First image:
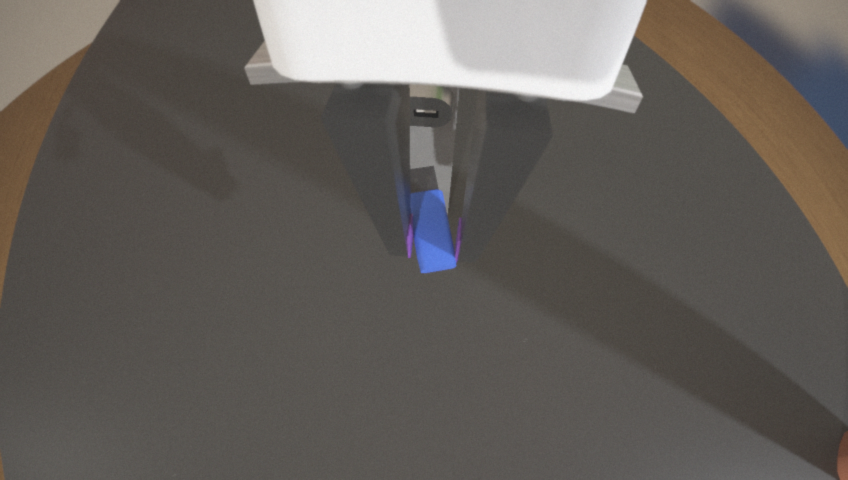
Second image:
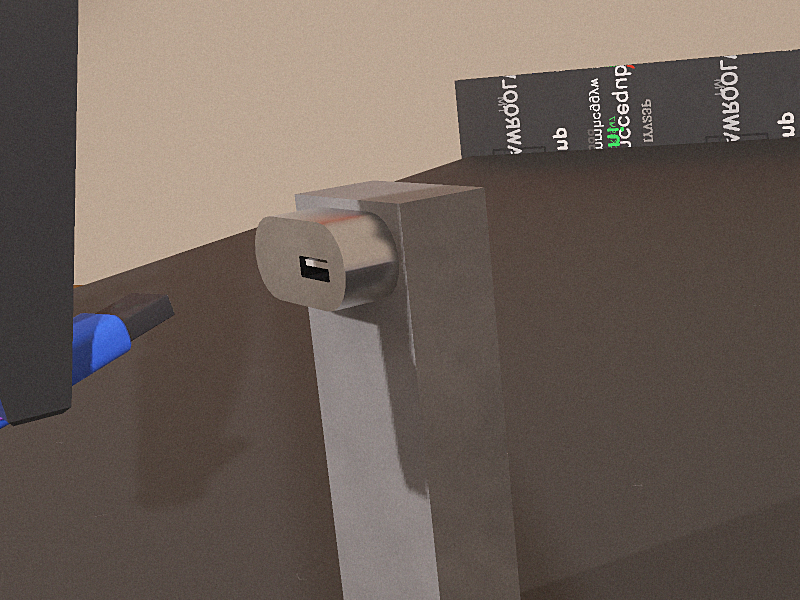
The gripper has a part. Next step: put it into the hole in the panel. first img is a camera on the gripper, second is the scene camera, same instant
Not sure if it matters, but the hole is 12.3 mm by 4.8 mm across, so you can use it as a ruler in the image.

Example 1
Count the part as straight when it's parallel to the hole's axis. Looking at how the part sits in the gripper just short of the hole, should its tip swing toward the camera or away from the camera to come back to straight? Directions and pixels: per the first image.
Its tip should swing 12° away from the camera.

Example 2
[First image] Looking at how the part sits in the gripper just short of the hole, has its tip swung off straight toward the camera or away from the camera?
Its tip has swung 12° toward the camera.

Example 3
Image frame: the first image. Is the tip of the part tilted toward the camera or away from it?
toward

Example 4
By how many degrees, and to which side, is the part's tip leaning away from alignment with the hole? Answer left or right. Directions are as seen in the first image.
17 degrees, left

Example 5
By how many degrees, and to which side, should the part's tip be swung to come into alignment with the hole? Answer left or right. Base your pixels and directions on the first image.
17 degrees, right

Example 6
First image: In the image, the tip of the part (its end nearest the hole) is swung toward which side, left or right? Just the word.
left

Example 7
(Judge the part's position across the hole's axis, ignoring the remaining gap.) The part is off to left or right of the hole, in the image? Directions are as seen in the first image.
Right
